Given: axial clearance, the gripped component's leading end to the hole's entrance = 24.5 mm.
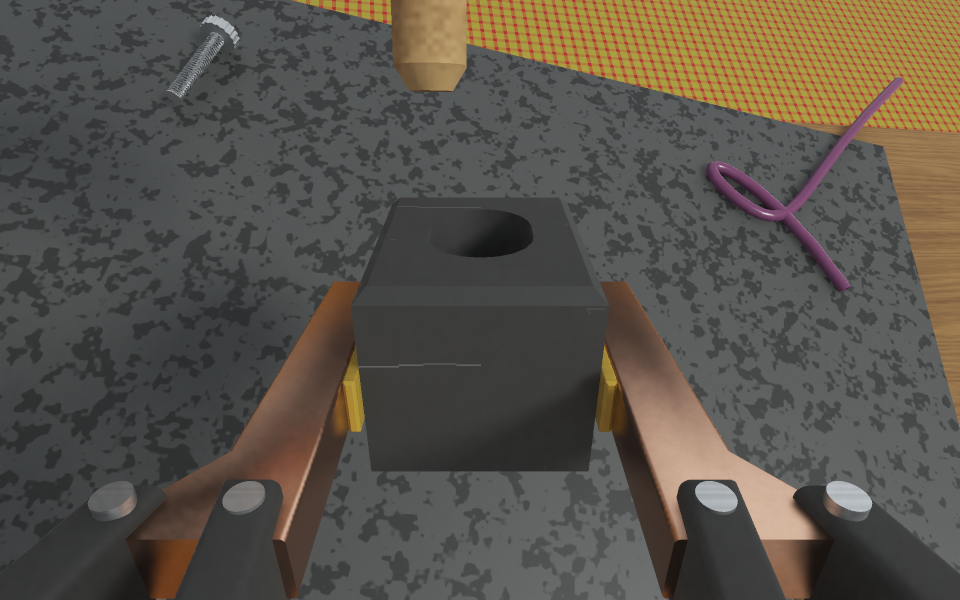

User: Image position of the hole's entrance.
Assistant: [480, 231]

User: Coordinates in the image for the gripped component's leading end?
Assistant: [431, 91]

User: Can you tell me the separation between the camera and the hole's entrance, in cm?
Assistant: 10.8 cm

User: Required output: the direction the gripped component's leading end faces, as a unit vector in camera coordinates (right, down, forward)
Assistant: [-0.01, 0.95, 0.32]

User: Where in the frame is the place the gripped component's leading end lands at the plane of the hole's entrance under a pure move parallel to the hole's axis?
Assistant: [436, 223]

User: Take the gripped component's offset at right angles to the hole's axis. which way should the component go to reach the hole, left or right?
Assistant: right

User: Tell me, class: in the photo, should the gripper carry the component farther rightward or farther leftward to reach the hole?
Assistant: It should carry it farther rightward.

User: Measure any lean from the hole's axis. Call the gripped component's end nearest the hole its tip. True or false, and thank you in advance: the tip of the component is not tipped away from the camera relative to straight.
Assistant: True

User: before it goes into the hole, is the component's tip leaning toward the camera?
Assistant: yes

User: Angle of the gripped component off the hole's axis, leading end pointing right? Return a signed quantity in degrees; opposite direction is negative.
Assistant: -1

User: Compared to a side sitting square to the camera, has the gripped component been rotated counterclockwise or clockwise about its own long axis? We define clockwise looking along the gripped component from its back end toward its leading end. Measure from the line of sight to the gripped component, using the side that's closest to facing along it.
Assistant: Clockwise

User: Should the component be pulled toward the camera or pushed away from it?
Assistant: pulled

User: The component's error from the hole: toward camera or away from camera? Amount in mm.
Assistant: Away from camera, 4 mm.
